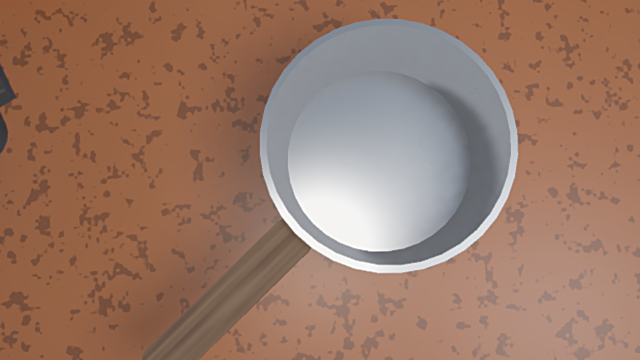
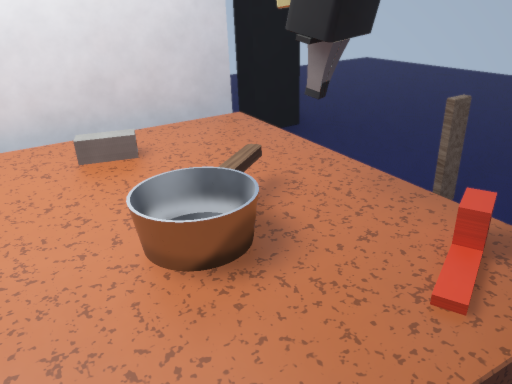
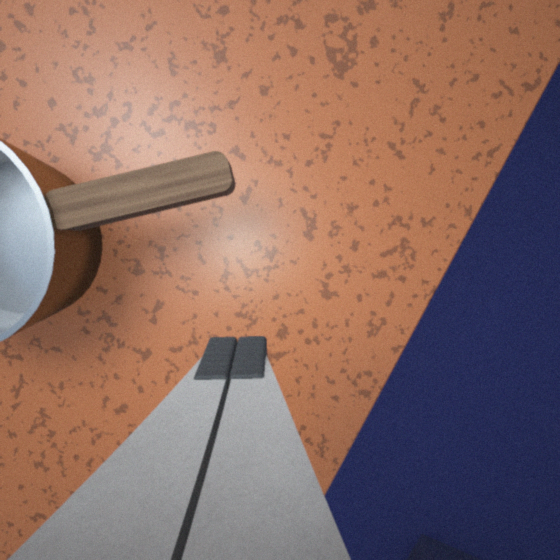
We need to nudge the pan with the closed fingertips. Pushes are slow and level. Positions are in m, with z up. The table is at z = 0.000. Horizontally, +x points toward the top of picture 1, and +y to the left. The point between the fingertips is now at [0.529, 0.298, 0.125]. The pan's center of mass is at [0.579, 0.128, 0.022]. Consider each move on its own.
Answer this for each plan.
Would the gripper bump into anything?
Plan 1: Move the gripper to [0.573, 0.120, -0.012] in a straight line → Yes.
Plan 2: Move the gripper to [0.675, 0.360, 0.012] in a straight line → No.
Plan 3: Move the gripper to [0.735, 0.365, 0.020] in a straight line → Yes.
